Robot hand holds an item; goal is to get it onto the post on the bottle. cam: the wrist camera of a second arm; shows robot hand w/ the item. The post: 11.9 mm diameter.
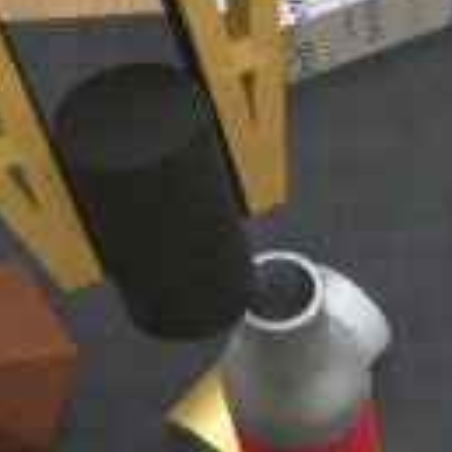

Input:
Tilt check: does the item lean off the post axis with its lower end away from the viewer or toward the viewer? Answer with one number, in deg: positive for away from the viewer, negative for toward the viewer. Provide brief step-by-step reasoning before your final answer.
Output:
Lower end at (191, 290)
20 mm back along its center line: (148, 170)
If it were straight, that would be at (162, 194)
The difference has a component of 29.0 px away from the viewer
At about 7.47 px/mm, that's 29.0 / 7.47 = 3.9 mm
Its top leans asin(3.9 / 20) = 11° that way, so its lower end points toward the viewer
Final answer: -11

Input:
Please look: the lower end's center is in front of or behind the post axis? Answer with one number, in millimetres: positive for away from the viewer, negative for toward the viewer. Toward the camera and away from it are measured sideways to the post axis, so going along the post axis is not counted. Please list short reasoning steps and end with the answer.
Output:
Lower end at (191, 290), post at (277, 289)
Gap along the axis ≈ 7.9 mm
Pushed straight on, it lands at (201, 324)
Its miss has a component of 16.6 px toward the viewer
Scale that way ≈ 6.76 px/mm
Offset = 16.6 / 6.76 = 2.5 mm
Final answer: -2.5

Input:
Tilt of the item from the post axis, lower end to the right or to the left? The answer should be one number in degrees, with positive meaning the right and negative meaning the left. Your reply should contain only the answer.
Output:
3

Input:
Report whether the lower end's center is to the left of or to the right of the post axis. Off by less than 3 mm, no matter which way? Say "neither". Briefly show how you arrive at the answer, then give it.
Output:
Lower end at (191, 290), post at (277, 289)
Gap along the axis ≈ 7.9 mm
Pushed straight on, it lands at (201, 324)
Its miss has a component of 82.1 px to the left
Scale that way ≈ 7.93 px/mm
Offset = 82.1 / 7.93 = 10.4 mm
Final answer: Left

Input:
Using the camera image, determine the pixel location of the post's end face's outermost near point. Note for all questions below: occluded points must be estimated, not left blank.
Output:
(287, 328)

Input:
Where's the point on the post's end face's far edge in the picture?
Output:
(267, 251)

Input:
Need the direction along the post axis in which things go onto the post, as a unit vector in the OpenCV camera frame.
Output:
[-0.02, 0.40, 0.92]

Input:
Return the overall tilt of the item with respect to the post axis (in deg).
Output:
12°
